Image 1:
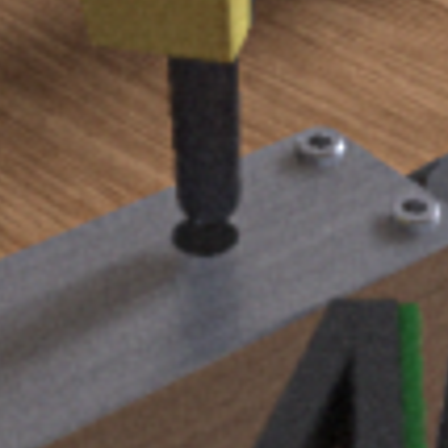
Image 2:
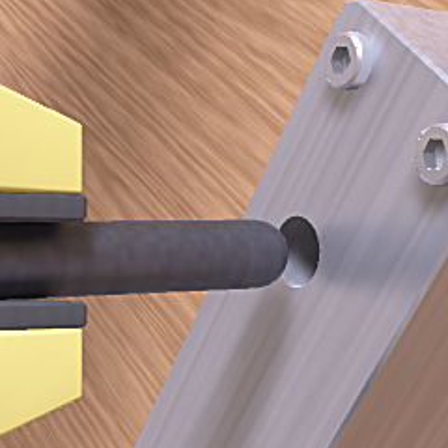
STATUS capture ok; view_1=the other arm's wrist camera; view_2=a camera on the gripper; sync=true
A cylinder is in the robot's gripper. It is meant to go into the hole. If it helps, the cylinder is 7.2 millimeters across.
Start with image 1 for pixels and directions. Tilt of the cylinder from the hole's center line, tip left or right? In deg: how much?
1.8° right
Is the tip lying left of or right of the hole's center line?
Right
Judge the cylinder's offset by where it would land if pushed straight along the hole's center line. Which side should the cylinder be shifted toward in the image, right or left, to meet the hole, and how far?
Left, 0.6 mm
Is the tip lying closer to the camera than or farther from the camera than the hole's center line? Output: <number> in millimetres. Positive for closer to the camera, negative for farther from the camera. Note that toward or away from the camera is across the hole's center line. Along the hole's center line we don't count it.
0.3
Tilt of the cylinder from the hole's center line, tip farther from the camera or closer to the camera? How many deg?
1.0° farther
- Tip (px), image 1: x=209, y=218
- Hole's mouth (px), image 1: x=204, y=235
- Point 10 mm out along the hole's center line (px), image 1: x=203, y=159
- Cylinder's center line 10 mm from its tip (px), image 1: x=206, y=141
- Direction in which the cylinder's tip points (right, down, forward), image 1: [0.03, 0.69, 0.72]
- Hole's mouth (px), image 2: x=296, y=251
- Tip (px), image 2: x=280, y=253
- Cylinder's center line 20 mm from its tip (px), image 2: x=114, y=257
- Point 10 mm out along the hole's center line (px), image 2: x=220, y=251
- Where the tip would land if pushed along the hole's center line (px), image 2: x=300, y=253
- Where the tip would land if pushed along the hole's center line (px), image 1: x=209, y=237
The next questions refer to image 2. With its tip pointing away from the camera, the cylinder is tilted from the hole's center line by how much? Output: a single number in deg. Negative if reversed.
-1.5
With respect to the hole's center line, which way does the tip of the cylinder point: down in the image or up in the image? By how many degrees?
1.5° up
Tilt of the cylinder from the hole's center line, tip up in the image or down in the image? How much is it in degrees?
1.5° up
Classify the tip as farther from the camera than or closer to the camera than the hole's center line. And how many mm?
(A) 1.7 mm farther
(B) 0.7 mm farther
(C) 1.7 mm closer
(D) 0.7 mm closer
D
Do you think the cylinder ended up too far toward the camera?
Yes
